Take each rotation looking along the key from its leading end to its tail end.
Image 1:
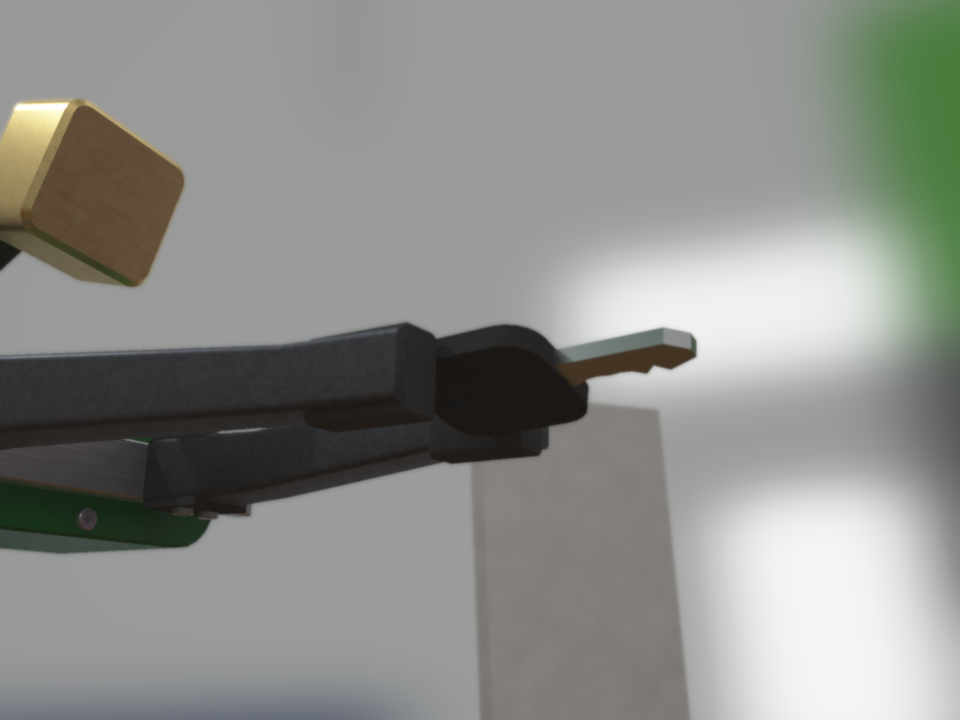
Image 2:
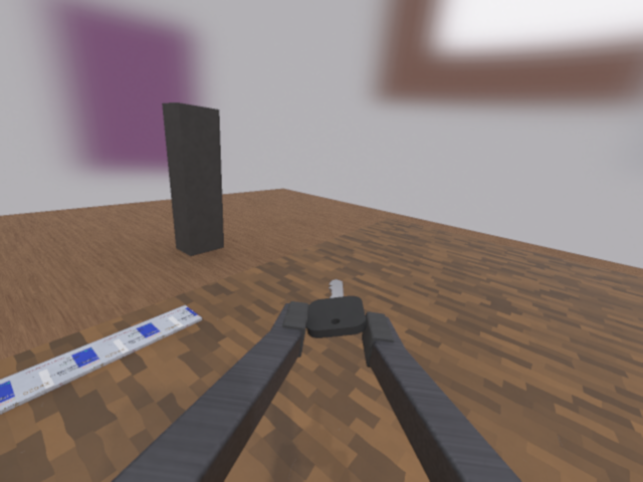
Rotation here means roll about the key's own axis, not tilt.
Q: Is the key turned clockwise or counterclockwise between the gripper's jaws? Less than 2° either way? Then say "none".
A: clockwise
